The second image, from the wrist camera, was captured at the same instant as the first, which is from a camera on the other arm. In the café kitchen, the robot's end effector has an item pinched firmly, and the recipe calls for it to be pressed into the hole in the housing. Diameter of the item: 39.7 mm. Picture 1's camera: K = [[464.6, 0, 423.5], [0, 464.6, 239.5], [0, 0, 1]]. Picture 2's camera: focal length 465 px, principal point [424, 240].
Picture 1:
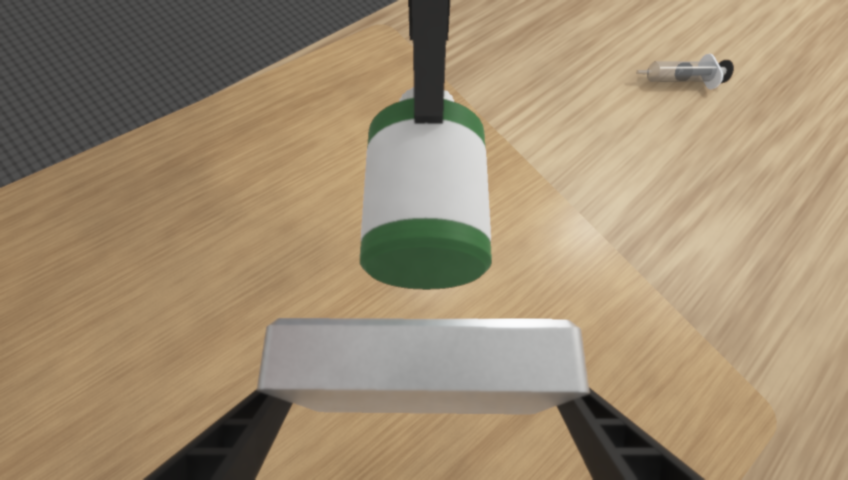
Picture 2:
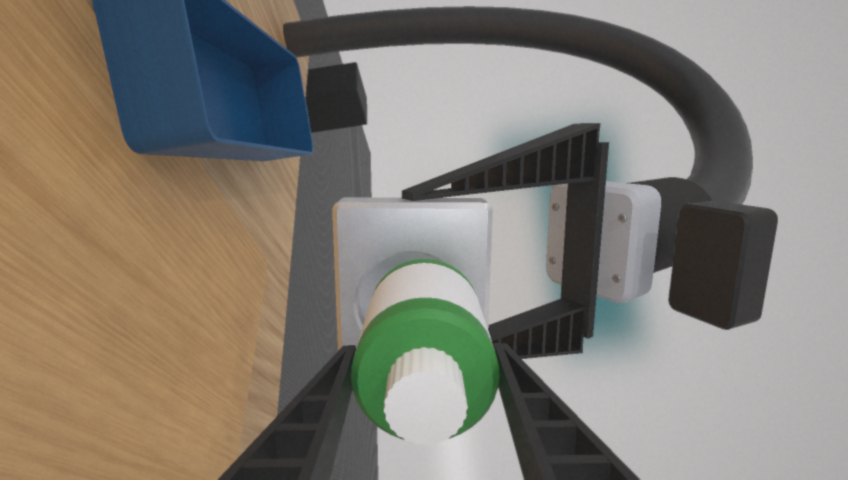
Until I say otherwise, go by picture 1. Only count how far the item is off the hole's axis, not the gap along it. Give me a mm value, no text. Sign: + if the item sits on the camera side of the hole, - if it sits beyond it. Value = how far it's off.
6.0

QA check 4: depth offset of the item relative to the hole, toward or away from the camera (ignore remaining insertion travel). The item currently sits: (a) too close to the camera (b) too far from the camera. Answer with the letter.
a

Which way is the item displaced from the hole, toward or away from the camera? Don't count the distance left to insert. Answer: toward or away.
toward

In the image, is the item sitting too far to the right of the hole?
Yes

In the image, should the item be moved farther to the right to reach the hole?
No
